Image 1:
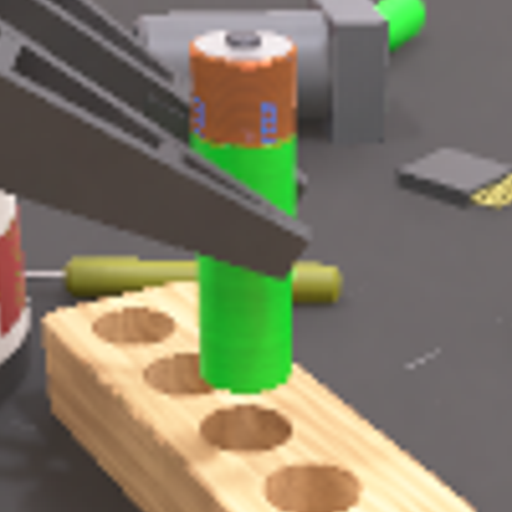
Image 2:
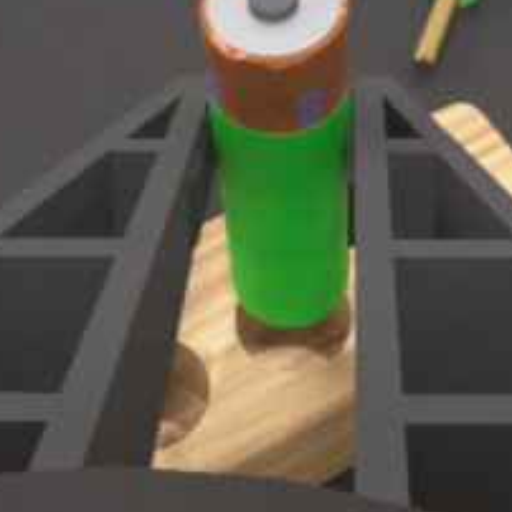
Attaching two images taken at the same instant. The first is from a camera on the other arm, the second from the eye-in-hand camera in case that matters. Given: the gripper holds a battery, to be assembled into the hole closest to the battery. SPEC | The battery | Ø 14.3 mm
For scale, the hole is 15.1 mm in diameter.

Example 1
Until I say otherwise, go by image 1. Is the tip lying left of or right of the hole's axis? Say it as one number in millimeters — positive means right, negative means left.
0.0

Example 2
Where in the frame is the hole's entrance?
[246, 428]

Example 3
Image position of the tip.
[245, 373]

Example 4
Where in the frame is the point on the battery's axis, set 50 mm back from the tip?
[243, 44]

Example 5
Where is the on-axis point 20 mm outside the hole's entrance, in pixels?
[245, 315]

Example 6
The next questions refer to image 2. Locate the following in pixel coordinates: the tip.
[290, 275]

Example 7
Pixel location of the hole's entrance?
[293, 317]

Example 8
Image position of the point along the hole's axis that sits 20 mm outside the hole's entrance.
[288, 231]

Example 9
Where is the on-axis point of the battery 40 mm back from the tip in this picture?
[277, 69]

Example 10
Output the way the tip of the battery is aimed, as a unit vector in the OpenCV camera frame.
[0.00, 0.71, 0.71]

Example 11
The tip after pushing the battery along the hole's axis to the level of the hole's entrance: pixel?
[293, 317]

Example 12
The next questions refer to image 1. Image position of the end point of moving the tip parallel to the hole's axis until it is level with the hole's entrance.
[246, 428]
